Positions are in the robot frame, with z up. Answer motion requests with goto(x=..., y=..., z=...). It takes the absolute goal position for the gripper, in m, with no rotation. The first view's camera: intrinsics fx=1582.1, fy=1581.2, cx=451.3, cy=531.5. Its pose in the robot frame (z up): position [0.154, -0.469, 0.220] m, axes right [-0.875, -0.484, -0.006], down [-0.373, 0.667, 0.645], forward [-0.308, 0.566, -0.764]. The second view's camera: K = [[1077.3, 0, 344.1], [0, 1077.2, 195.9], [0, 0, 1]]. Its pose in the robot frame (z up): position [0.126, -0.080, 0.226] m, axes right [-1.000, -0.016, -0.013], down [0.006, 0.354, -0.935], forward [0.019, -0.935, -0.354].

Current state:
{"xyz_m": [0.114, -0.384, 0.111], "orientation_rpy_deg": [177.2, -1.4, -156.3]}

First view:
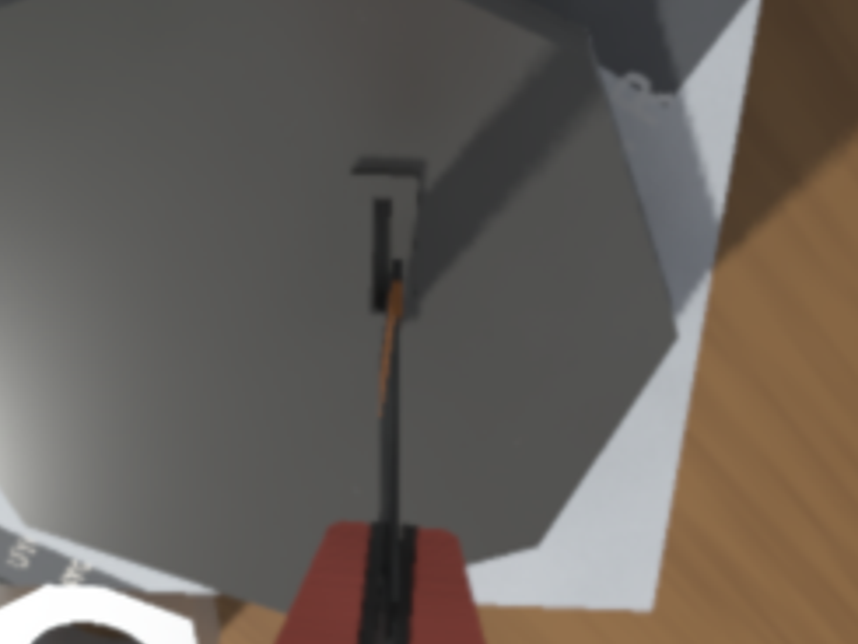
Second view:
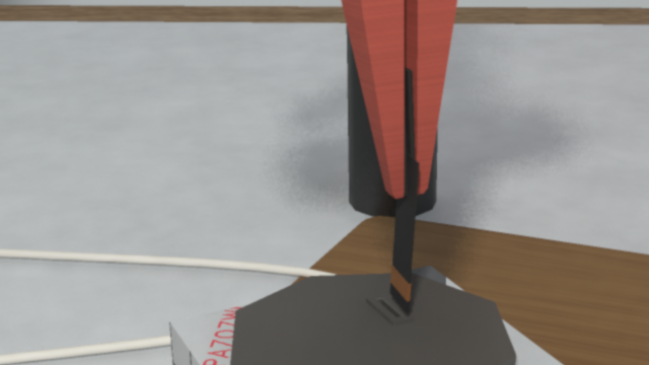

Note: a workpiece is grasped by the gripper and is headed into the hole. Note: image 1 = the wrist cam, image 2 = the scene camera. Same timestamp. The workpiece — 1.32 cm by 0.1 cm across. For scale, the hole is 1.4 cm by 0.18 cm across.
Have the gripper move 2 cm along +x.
goto(x=0.134, y=-0.384, z=0.111)

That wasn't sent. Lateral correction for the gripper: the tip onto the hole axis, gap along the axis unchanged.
goto(x=0.117, y=-0.388, z=0.111)
